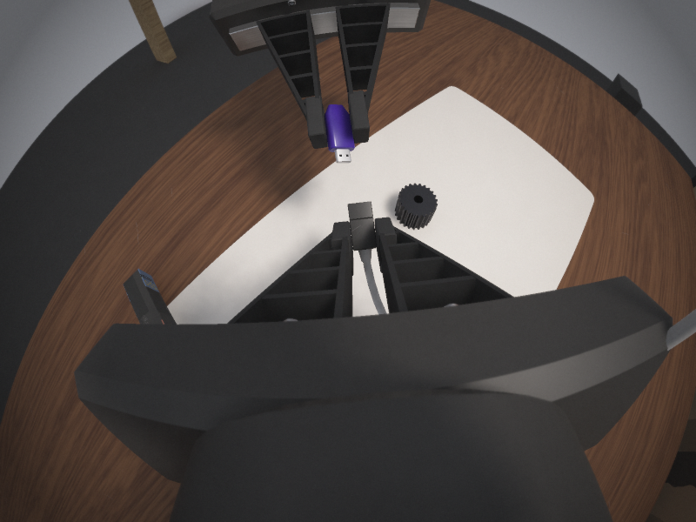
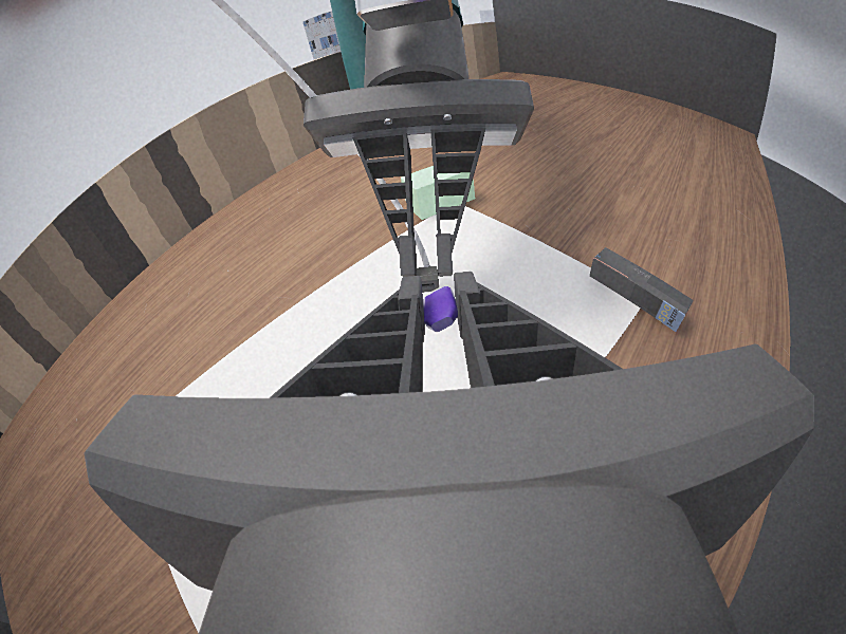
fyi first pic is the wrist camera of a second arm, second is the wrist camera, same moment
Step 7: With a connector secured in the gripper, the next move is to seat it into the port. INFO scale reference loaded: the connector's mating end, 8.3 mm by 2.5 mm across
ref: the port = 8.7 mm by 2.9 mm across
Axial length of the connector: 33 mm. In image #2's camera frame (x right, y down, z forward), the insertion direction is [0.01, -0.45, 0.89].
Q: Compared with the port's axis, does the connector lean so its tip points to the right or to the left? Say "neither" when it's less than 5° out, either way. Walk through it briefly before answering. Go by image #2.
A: Tip at (437, 291)
30 mm back along its center line: (441, 320)
If it were straight, that would be at (439, 321)
The difference has a component of 1.9 px to the right
At about 2.63 px/mm, that's 1.9 / 2.63 = 0.7 mm
Its tail end leans asin(0.7 / 30) = 1° that way, so its tip points to the left
=> neither
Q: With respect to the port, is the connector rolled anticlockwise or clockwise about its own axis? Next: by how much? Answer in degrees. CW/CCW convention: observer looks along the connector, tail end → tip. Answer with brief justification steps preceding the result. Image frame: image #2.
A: Across its tip, its midline runs from (429, 295) to (445, 287)
Matched to the port, that would run from (428, 292) to (446, 290)
So it's rolled about 23° anticlockwise
=> anticlockwise, 23°
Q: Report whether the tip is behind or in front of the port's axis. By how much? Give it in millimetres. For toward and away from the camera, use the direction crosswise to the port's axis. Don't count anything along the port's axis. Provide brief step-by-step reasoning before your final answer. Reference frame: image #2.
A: Image #2: tip at (437, 291), port at (427, 286)
Image #1: tip at (344, 162), port at (359, 203)
Let g be the gap along the axis, d the offset away from image #2's camera, and s the offset to the right in image #2
s ≈ 4.8 mm
In image #2 it looks 2.2 mm out along the axis: 0.37 g + 0.93 d - 0.03 s = 2.2
In image #1 it looks 22.0 mm out along the axis: 0.99 g - 0.16 d = 22.0
Solving: g = 21.3 mm, d = -5.9 mm
=> in front, 5.9 mm
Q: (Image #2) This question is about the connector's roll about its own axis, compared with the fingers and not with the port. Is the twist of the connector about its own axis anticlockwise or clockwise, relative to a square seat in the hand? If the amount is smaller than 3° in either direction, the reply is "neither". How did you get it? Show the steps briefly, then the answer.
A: Across its tip, its midline runs from (429, 295) to (445, 287)
Square in the fingers, that would run from (428, 292) to (446, 290)
So it's rolled about 24° anticlockwise
=> anticlockwise
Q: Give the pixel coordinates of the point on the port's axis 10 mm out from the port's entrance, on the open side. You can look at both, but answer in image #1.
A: (356, 184)
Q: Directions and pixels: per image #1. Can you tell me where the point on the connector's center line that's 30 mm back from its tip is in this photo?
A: (336, 111)
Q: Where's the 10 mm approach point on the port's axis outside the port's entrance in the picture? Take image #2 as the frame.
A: (427, 293)
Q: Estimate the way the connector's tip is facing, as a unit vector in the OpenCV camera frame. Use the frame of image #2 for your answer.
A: [-0.01, -0.44, 0.90]
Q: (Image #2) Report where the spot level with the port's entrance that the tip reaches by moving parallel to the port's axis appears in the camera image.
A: (436, 275)
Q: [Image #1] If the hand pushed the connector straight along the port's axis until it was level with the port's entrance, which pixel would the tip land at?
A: (349, 202)
